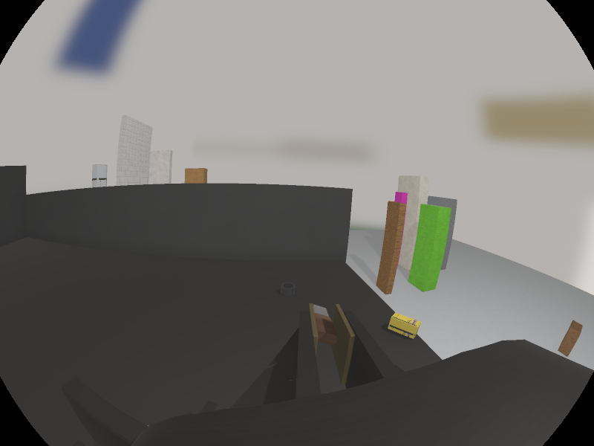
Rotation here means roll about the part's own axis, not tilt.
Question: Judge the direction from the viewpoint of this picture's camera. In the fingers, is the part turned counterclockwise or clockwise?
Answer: Clockwise

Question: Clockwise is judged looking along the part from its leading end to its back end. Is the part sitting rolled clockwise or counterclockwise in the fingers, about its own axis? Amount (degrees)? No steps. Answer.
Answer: Counterclockwise, 16.5 degrees

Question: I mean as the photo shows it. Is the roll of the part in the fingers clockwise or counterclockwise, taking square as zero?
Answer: Clockwise

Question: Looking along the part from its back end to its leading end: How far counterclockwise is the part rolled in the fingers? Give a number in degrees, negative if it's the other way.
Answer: -16.5
